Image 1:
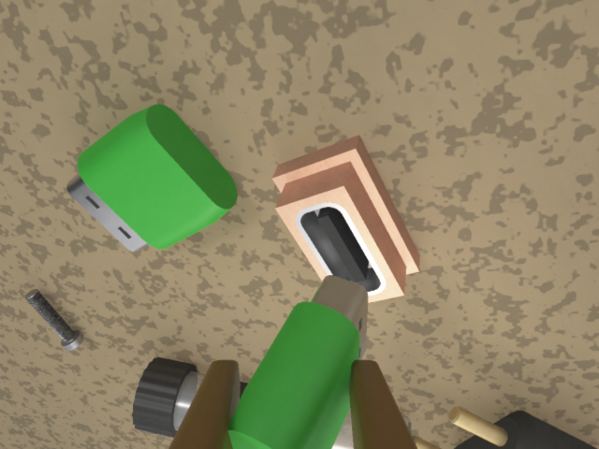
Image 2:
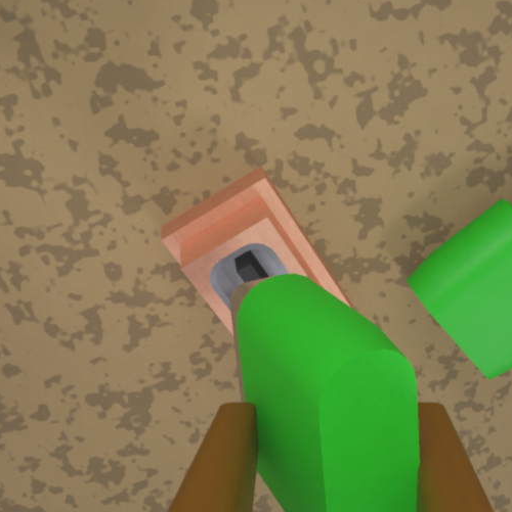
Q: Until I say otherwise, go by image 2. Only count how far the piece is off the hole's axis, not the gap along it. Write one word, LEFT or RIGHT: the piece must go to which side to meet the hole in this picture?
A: RIGHT

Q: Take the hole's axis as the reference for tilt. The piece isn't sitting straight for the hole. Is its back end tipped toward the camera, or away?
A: Toward

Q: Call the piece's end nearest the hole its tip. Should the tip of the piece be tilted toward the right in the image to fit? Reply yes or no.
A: yes

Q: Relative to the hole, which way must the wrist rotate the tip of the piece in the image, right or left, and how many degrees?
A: Right, 16 degrees

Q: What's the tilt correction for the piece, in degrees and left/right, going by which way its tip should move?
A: 16° right

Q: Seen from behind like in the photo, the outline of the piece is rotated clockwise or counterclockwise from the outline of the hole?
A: clockwise

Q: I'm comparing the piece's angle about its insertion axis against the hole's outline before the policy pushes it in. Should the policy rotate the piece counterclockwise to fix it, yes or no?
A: Yes.

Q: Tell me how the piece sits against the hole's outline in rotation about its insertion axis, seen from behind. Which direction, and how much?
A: Clockwise, 28 degrees

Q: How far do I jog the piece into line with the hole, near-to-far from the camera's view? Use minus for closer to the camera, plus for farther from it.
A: +2 mm

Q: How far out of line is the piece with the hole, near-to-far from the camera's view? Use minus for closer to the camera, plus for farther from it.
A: -2 mm
